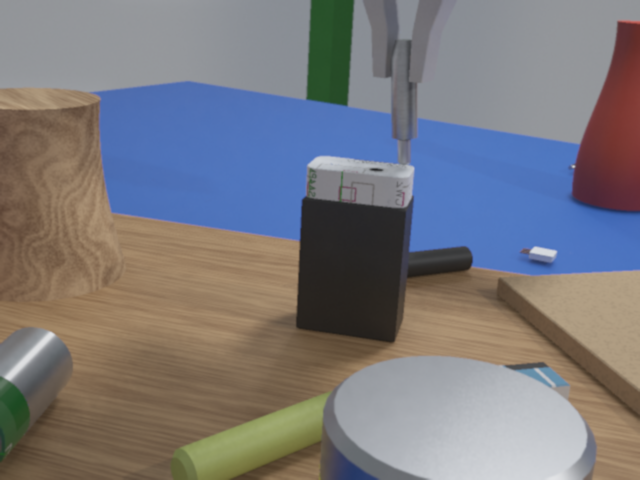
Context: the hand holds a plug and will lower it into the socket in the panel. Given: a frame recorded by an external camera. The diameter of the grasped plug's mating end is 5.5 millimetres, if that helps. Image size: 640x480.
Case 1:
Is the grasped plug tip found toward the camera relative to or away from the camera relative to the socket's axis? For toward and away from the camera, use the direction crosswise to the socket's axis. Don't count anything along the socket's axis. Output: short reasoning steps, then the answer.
Tip at (404,163), socket at (376,169)
Gap along the axis ≈ 1.7 mm
Pushed straight in, it lands at (404,167)
Its miss has a component of 3.9 px away from the camera
Scale that way ≈ 0.57 px/mm
Offset = 3.9 / 0.57 = 6.8 mm
Answer: away

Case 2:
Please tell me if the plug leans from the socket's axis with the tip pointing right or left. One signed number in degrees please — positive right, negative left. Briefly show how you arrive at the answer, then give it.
Tip at (404,163)
30 mm back along its center line: (404,90)
If it were straight, that would be at (410,90)
The difference has a component of 6.6 px left
At about 2.52 px/mm, that's 6.6 / 2.52 = 2.6 mm
Its top leans asin(2.6 / 30) = 5° that way, so its tip points right
Answer: 5
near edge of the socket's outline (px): (376,171)
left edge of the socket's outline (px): (369,169)
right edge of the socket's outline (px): (383,170)
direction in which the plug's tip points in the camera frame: [0.04, 0.95, 0.30]
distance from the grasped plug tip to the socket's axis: 13.2 mm
